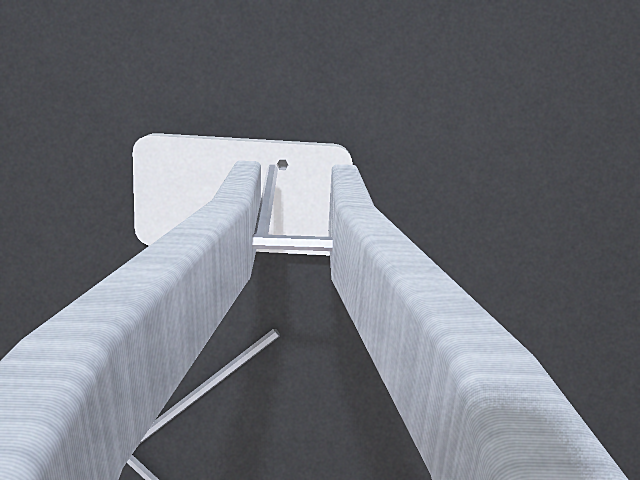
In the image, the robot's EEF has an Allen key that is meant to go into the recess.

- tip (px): (272, 168)
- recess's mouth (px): (282, 164)
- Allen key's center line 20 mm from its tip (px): (268, 194)
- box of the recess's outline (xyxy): [276, 159, 288, 170]
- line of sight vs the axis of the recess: 9°
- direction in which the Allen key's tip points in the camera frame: [-0.01, -0.46, 0.89]

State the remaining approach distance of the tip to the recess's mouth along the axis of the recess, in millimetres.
Unclear from nearly end-on: about 0 to 14 mm. A look from the side would settle it.
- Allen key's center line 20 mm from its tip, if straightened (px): (268, 180)
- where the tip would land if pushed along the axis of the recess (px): (274, 163)

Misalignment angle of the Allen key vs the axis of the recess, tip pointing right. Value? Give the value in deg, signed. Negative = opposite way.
0

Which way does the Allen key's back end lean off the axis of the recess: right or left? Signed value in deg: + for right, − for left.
0

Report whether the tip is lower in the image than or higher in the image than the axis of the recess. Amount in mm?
0.6 mm higher

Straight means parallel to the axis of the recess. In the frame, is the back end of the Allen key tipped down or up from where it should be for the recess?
down

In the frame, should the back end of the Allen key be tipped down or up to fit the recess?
up

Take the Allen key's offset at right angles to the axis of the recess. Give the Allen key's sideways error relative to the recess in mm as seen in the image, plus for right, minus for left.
-2.6 mm

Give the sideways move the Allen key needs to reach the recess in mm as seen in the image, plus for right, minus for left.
+2.6 mm
